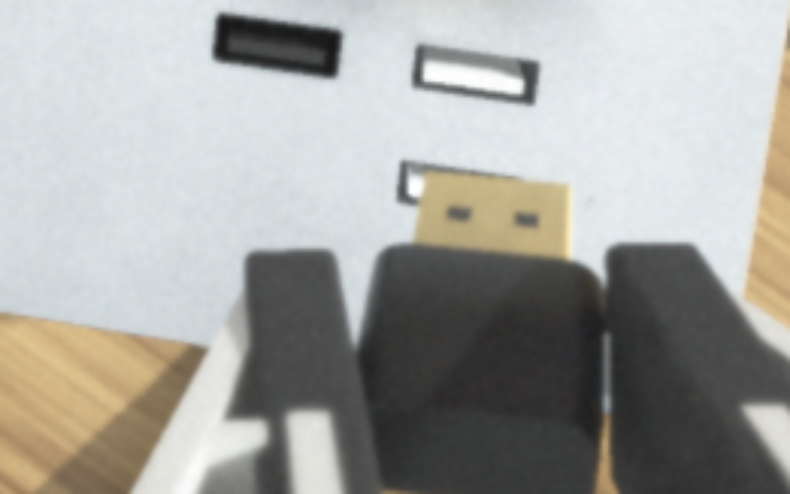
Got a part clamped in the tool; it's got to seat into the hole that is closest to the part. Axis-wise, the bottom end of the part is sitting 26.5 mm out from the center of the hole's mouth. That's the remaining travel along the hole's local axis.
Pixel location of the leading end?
(497, 199)
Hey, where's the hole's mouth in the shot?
(475, 74)
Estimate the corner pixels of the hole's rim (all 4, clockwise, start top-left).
(416, 42), (541, 61), (534, 106), (410, 88)
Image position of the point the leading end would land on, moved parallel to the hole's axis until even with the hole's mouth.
(475, 75)
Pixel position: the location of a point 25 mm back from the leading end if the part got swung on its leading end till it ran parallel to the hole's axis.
(527, 366)
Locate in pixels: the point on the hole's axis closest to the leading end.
(497, 198)
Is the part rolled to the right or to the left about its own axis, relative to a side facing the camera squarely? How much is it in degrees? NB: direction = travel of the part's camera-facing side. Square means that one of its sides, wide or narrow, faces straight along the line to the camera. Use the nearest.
left, 6°
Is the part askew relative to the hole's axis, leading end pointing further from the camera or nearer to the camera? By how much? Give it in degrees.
nearer, 7°
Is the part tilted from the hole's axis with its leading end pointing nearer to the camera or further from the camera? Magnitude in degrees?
nearer, 7°
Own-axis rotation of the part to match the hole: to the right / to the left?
right
